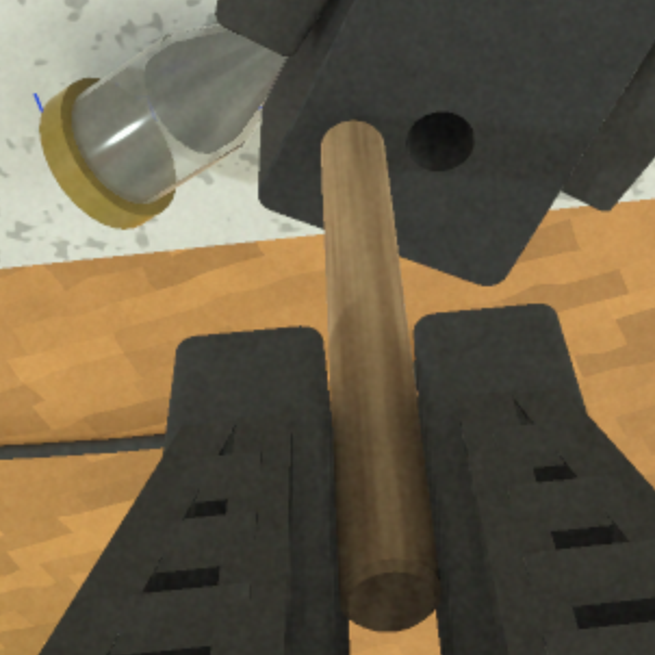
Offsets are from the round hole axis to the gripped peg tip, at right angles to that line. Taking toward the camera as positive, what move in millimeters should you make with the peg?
-2 mm

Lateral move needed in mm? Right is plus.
8 mm

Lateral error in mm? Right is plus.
-8 mm

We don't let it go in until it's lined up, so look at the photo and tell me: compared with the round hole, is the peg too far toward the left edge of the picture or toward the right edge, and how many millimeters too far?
Toward the left edge, 8 mm
